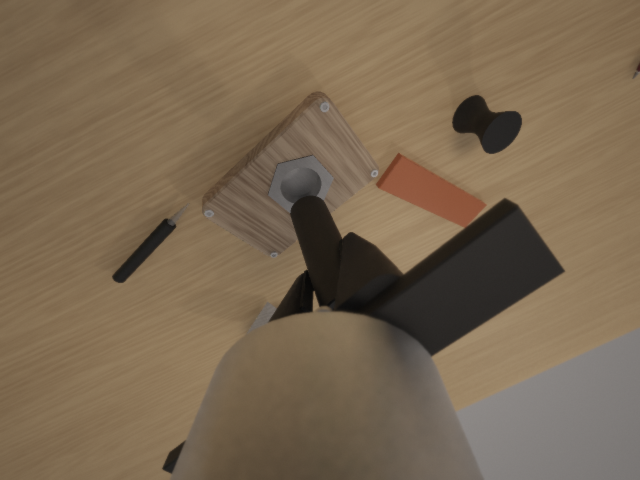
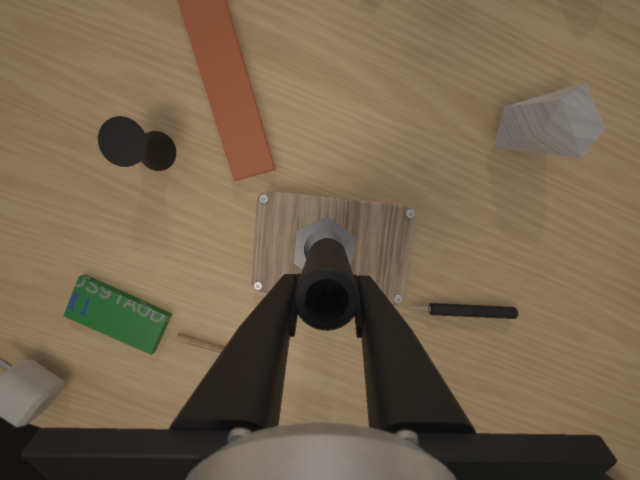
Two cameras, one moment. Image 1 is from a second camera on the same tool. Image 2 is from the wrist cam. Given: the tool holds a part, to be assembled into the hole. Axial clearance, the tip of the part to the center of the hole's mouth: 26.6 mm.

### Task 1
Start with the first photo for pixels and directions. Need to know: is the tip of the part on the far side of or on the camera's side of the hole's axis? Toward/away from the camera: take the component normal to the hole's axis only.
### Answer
far side
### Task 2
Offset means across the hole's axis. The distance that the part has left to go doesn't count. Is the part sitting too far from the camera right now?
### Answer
Yes
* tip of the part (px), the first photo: (308, 211)
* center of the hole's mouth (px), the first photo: (301, 186)
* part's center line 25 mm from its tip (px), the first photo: (319, 237)
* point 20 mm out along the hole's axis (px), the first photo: (308, 202)
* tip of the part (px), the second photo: (327, 257)
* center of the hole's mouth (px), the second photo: (324, 250)
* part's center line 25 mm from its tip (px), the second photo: (327, 266)
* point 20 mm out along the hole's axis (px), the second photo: (323, 255)
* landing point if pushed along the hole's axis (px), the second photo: (327, 249)
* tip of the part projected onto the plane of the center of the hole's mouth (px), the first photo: (299, 189)
